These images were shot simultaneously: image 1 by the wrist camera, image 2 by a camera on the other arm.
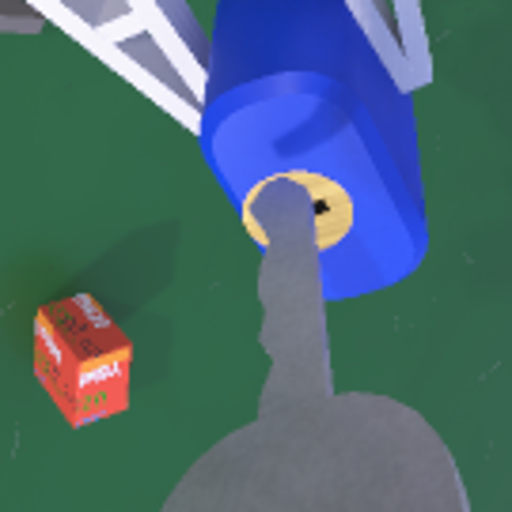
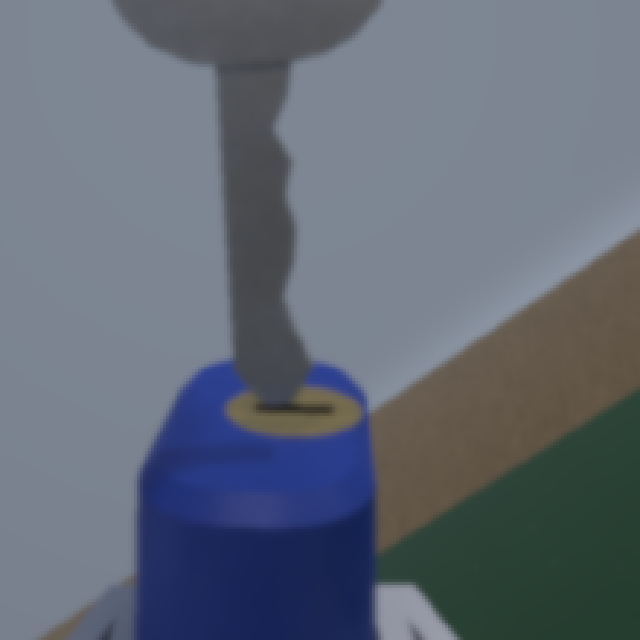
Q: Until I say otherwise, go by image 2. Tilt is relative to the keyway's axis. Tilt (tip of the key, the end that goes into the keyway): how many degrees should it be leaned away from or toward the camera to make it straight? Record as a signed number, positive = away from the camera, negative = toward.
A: 2.5°
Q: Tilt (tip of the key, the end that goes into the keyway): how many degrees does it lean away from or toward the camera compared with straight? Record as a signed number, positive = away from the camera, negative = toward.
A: -2.5°
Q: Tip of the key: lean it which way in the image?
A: Left
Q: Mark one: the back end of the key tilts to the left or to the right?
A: left
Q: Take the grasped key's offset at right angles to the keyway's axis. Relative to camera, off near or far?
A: Near
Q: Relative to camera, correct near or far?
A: Far
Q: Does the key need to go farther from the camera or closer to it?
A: Farther from the camera, by 8 mm.
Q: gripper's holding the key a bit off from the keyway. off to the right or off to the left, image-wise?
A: to the left
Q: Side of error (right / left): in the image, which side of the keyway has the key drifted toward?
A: Left
